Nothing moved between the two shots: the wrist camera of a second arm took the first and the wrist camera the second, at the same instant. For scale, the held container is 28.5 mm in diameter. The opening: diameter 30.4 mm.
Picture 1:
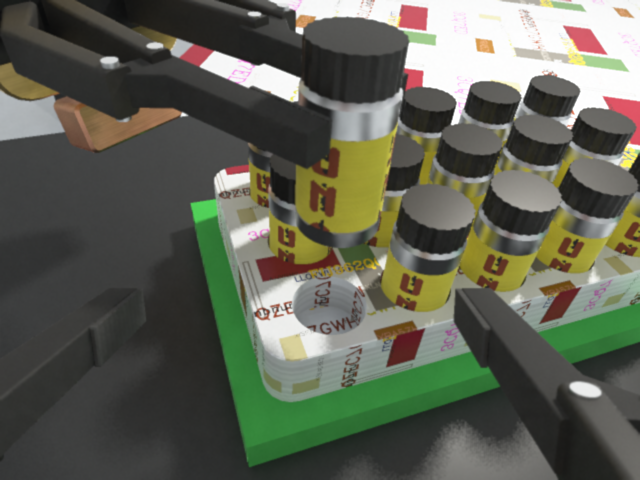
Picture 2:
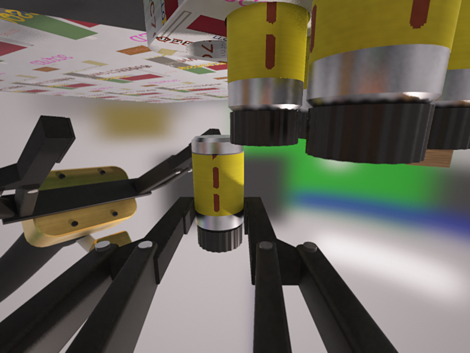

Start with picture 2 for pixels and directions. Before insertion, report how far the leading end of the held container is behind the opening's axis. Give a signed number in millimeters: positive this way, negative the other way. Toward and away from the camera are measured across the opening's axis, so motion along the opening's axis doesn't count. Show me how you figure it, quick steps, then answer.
Picture 2: leading end at (217, 136), opening at (215, 50)
Picture 1: leading end at (336, 223), opening at (329, 304)
Let g be the gap along the axis, d the offset away from picture 2's camera, and s the offset to the right in picture 2
s ≈ 0.0 mm
In picture 2 it looks 40.9 mm out along the axis: 0.97 g + 0.26 d = 40.9
In picture 1 it looks -0.5 mm across the axis (right is positive): 0.8 d + 0.6 s = -0.5
Solving: g = 42.3 mm, d = -0.6 mm
Answer: -0.6
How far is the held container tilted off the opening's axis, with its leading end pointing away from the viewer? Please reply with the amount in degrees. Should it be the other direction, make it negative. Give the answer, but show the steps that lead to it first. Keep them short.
Leading end at (217, 136)
50 mm back along its center line: (219, 220)
If it were straight, that would be at (219, 220)
The difference has a component of 0.1 px toward the viewer
At about 0.73 px/mm, that's 0.1 / 0.73 = 0.1 mm
Its back end leans asin(0.1 / 50) = 0° that way
Answer: 0
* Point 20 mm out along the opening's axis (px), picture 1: (333, 269)
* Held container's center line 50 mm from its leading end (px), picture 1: (351, 83)
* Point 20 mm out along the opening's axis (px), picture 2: (216, 92)
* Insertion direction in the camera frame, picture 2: [-0.01, -0.97, -0.25]
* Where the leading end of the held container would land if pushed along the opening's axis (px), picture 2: (215, 49)
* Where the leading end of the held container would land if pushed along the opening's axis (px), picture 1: (328, 303)
